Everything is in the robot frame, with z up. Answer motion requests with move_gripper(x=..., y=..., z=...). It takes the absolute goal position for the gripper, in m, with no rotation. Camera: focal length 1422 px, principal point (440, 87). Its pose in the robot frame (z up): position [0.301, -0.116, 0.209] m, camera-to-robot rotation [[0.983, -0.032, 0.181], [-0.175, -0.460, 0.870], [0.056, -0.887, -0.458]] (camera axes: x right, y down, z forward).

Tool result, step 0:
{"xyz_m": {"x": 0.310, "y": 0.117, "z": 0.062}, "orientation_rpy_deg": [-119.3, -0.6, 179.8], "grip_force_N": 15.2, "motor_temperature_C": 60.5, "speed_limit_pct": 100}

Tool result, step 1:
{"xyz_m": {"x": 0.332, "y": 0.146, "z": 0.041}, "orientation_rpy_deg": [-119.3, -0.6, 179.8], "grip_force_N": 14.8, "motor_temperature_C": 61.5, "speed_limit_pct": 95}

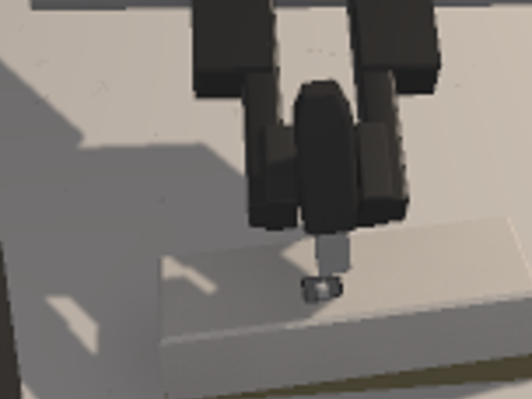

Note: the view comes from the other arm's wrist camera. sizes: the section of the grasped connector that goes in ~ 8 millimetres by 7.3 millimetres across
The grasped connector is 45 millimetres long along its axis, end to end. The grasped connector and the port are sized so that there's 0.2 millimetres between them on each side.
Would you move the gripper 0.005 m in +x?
move_gripper(x=0.337, y=0.146, z=0.041)
